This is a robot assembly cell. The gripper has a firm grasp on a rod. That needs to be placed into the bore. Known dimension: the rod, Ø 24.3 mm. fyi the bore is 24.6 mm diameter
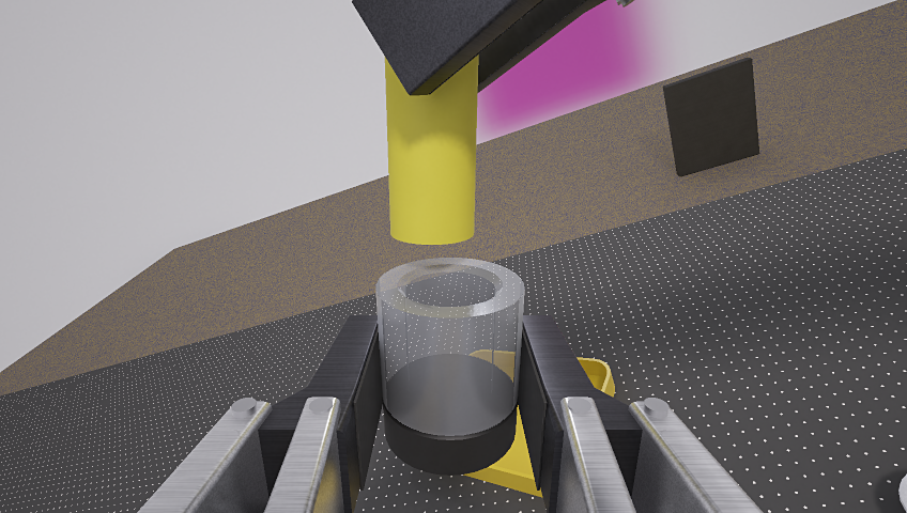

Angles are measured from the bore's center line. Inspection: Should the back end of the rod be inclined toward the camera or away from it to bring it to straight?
The back end should be inclined 2° toward the camera.
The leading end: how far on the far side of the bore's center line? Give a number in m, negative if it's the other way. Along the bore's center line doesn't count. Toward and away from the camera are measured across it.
+0.0157
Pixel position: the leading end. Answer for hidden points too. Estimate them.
[432, 232]
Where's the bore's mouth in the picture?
[450, 283]
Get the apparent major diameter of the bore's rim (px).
92 px
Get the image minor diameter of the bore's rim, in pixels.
37 px
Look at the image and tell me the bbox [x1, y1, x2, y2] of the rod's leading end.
[390, 222, 473, 244]
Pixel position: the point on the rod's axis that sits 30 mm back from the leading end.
[432, 126]
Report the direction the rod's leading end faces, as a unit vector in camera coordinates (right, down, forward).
[-0.01, 0.95, 0.31]
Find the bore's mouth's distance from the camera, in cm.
12.2 cm
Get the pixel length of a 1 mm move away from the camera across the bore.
1.5
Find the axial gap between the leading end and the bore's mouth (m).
0.0092 m
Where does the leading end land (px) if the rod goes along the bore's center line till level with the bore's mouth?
[432, 262]
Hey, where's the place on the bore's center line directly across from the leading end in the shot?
[450, 250]
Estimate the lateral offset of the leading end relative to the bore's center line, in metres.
0.0165 m
